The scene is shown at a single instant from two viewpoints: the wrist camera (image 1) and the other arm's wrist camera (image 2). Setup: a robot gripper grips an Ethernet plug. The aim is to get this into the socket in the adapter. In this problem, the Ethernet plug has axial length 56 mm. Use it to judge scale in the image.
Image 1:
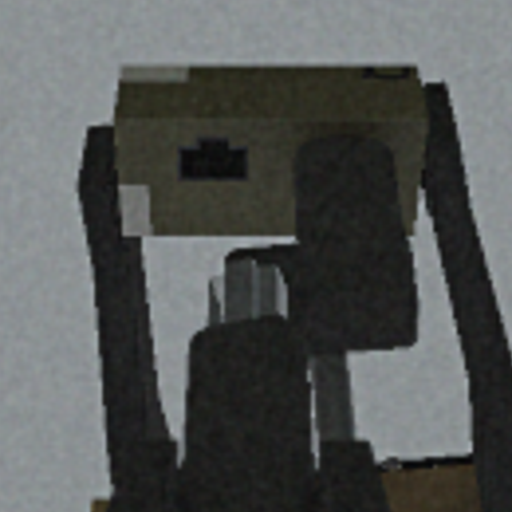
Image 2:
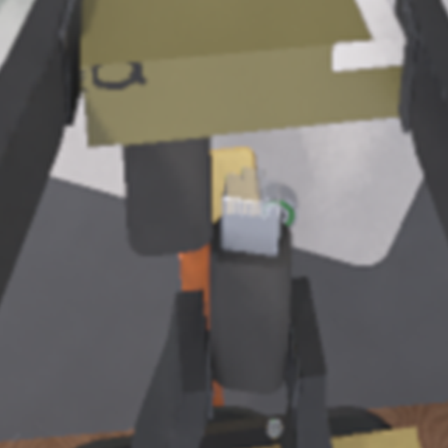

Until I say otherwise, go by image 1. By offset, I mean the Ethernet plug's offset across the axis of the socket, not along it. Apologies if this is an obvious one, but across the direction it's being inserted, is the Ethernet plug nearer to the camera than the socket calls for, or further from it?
further
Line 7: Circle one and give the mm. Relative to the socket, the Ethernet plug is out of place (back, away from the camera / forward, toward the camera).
Back, away from the camera, 2 mm
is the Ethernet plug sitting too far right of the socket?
yes
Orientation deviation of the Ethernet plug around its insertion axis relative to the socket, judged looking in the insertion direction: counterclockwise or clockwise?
counterclockwise
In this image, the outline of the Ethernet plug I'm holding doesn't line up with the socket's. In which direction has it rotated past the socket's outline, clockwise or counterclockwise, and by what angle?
Counterclockwise, 16°.
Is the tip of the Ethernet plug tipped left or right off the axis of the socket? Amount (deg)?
0°
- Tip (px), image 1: (248, 283)
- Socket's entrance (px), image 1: (213, 164)
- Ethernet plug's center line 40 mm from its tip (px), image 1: (248, 473)
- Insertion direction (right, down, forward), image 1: [0.02, -0.63, 0.78]
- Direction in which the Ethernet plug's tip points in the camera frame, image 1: [0.01, -0.61, 0.79]
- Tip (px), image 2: (251, 188)
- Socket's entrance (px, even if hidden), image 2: (283, 62)
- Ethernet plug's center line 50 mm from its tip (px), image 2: (248, 346)
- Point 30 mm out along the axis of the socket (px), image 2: (280, 177)
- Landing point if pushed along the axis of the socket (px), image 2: (253, 72)
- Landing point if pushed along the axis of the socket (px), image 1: (248, 172)
